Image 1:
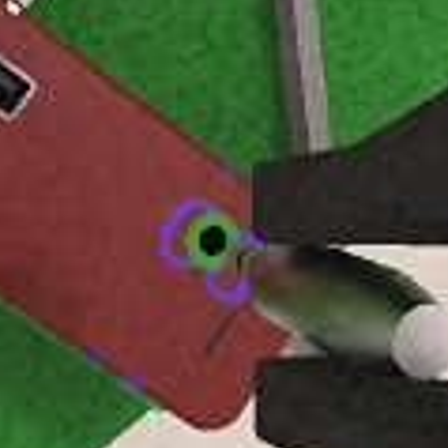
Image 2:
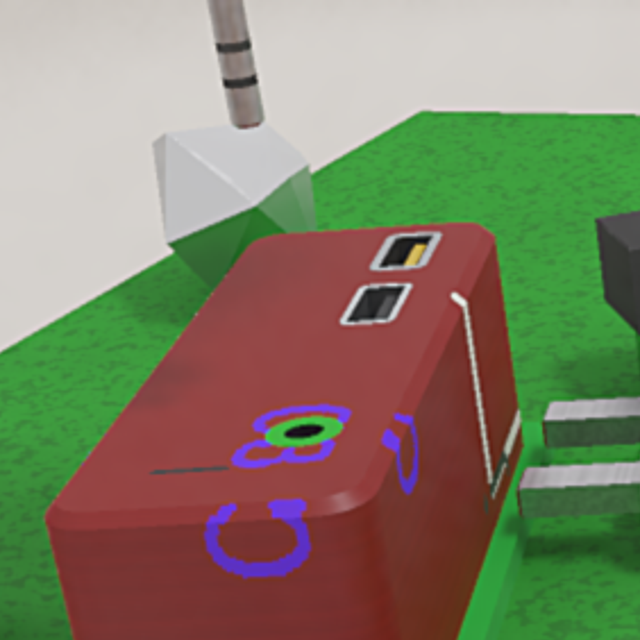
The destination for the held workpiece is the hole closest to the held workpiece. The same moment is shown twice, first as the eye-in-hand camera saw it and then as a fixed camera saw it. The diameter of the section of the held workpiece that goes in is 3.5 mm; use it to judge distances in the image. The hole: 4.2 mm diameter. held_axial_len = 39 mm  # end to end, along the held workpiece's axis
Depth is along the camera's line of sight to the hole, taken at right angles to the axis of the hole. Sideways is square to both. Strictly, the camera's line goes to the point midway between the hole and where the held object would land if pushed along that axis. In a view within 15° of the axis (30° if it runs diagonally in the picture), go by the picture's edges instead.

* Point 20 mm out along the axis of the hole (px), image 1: [271, 265]
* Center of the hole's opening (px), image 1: [212, 240]
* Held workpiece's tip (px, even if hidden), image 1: [237, 255]
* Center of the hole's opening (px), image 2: [303, 431]
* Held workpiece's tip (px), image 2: [248, 125]
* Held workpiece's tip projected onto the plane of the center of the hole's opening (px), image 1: [155, 220]
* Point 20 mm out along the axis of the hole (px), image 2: [269, 245]
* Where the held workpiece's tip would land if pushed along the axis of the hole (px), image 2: [299, 402]
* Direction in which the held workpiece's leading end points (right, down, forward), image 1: [-0.24, -0.06, 0.97]
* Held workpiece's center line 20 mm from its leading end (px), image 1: [316, 292]
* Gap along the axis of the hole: 3.0 cm

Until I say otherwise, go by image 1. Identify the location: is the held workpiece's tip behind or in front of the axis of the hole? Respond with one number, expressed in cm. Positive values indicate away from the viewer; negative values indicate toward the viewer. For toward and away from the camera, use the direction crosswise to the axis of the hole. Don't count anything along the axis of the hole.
-0.9
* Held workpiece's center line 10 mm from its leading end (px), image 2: [229, 26]
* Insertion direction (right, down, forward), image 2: [0.08, 0.89, 0.45]
